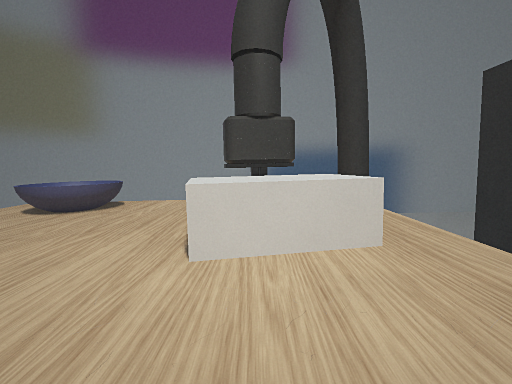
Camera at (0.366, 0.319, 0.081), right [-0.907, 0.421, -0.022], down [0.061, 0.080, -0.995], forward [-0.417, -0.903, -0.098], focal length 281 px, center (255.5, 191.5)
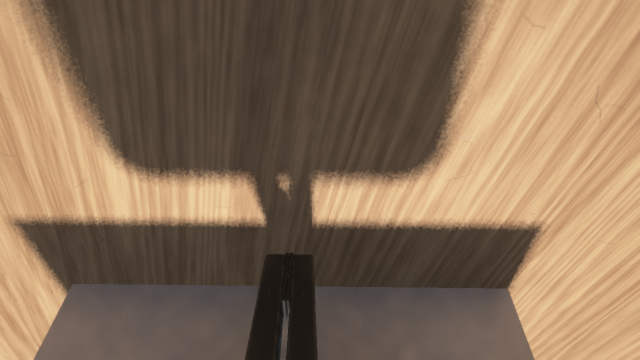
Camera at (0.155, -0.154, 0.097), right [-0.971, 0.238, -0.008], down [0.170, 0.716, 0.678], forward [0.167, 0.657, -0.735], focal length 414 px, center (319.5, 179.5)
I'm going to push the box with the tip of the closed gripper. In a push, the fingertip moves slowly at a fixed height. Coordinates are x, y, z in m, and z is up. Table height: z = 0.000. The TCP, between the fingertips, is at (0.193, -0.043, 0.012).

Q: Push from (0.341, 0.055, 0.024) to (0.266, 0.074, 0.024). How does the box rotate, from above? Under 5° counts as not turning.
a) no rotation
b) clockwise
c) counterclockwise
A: c
